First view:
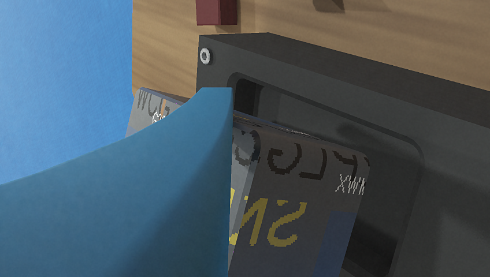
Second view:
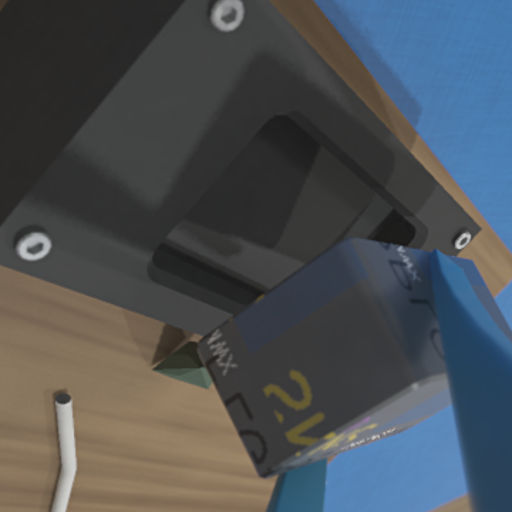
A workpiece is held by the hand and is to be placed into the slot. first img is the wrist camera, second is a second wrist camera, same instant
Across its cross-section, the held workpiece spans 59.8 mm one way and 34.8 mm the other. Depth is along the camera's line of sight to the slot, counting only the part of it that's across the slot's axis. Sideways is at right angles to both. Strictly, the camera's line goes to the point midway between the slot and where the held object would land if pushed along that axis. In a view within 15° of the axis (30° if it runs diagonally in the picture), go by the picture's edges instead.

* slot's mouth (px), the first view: [297, 169]
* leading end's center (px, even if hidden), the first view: [259, 194]
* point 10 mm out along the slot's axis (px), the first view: [271, 178]
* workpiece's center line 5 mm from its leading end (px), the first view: [242, 193]
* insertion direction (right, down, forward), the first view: [0.74, -0.19, 0.64]
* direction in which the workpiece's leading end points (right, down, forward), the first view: [0.82, 0.16, 0.55]
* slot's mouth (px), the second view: [308, 250]
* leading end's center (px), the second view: [350, 296]
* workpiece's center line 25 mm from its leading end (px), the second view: [411, 411]
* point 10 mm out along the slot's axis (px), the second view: [335, 281]
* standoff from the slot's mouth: 17.0 mm
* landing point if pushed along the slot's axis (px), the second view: [302, 241]
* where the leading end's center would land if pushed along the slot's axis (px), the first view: [306, 177]

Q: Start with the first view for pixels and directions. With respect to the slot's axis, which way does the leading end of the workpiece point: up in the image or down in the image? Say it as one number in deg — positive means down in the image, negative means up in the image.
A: 21

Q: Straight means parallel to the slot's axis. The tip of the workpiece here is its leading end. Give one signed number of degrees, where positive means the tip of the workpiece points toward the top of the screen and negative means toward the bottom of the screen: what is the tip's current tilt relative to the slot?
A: -21

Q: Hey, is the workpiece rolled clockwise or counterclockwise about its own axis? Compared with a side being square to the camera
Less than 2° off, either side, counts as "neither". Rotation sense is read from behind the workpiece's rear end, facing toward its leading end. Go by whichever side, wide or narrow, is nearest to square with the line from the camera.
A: clockwise

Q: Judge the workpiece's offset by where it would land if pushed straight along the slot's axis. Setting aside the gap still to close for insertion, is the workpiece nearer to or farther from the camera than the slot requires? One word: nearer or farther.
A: nearer

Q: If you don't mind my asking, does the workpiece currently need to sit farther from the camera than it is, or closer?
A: farther

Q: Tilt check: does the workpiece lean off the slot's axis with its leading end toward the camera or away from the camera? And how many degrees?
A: 0°

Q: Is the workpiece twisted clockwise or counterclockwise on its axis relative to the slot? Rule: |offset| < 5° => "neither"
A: counterclockwise

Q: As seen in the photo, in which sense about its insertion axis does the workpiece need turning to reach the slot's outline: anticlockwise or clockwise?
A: clockwise

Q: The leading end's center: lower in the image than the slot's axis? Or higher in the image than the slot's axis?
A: lower
